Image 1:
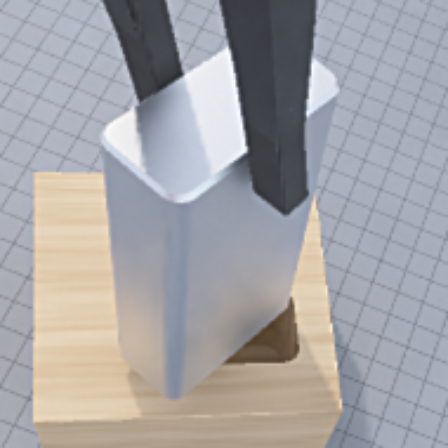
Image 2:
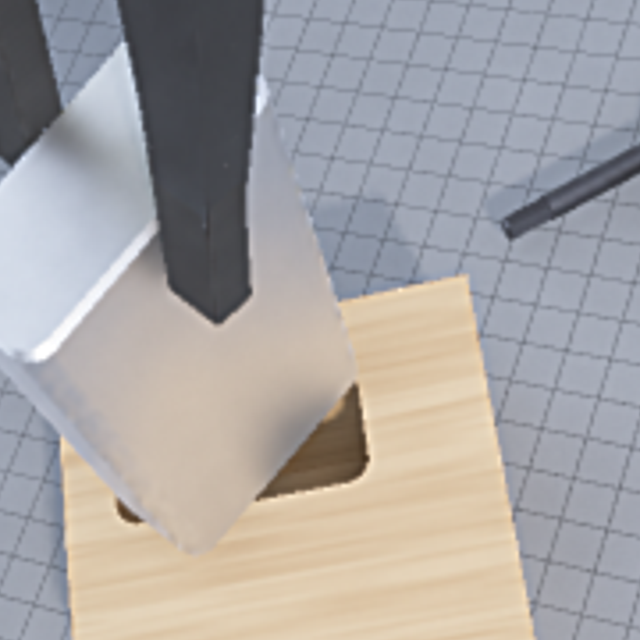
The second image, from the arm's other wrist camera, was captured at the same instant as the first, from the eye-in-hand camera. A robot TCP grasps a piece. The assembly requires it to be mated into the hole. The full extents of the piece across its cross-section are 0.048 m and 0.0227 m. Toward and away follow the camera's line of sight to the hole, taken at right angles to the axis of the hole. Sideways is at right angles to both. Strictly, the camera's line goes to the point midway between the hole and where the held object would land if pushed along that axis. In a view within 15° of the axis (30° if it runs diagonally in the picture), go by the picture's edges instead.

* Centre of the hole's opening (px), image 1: (211, 326)
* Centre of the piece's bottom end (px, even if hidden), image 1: (206, 326)
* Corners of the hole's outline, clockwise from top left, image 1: (120, 290), (292, 289), (300, 362), (123, 367)
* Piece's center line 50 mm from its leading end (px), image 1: (217, 209)
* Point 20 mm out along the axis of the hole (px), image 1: (214, 291)
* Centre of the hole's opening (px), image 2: (236, 447)
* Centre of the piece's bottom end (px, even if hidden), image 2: (239, 433)
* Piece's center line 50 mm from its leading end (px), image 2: (162, 300)
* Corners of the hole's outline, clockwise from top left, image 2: (109, 419), (355, 367), (372, 478), (117, 527)
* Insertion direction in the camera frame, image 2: [0.20, 0.30, 0.93]
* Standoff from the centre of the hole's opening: 2.8 mm
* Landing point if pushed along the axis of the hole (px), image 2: (243, 439)
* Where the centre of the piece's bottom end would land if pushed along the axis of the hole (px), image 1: (206, 331)

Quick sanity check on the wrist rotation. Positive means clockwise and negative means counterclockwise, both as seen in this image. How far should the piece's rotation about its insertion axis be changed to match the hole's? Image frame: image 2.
42°

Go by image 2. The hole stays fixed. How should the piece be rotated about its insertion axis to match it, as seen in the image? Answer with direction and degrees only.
clockwise 42 degrees

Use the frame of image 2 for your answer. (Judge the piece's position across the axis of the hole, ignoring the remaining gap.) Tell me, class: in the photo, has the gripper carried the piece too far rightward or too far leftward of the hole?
It has carried it too far rightward.

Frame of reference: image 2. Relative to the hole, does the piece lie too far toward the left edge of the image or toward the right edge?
It lies too far toward the right edge.

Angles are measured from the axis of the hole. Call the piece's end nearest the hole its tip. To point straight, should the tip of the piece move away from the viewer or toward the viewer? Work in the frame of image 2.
toward

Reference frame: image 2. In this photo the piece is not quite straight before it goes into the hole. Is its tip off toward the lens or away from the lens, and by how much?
Away from the lens, 4°
